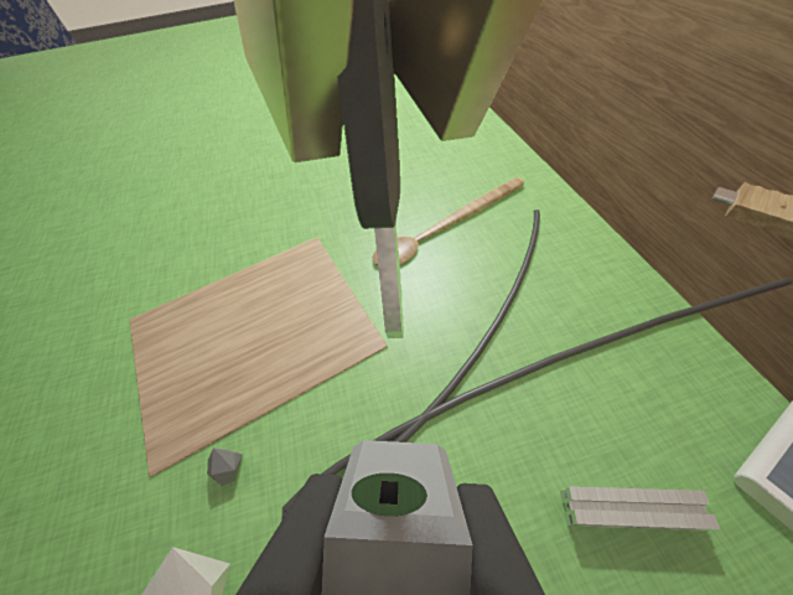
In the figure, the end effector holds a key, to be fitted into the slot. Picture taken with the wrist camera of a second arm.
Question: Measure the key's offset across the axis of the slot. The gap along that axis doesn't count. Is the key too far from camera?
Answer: Yes
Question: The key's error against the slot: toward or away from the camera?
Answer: Away
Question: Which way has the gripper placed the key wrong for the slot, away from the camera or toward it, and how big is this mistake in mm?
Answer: Away from the camera, 4.2 mm.
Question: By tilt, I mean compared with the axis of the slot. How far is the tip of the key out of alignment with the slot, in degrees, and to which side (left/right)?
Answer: 6 degrees, right
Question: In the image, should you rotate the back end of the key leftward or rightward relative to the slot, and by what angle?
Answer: Rightward, 6°
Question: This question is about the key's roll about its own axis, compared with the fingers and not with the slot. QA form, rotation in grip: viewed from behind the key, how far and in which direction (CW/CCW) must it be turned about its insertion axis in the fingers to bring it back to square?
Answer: 31° CCW
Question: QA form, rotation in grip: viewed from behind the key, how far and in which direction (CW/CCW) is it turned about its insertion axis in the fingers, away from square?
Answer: 31° CW
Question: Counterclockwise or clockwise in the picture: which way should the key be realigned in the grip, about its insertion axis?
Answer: counterclockwise
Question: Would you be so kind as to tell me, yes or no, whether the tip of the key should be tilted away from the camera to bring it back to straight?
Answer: No
